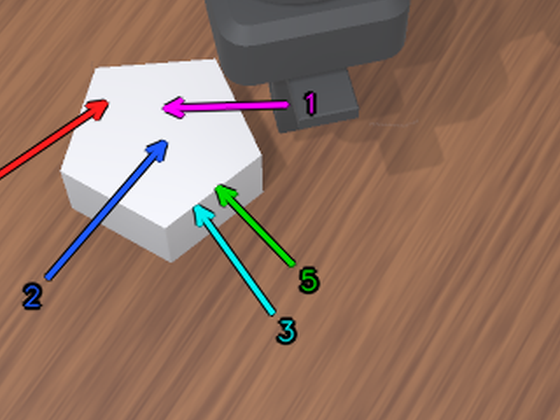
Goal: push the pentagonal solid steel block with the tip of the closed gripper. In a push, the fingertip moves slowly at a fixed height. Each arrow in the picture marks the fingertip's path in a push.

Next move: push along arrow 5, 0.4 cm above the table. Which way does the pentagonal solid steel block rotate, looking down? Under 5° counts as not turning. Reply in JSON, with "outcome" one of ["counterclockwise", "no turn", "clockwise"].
{"outcome": "counterclockwise"}
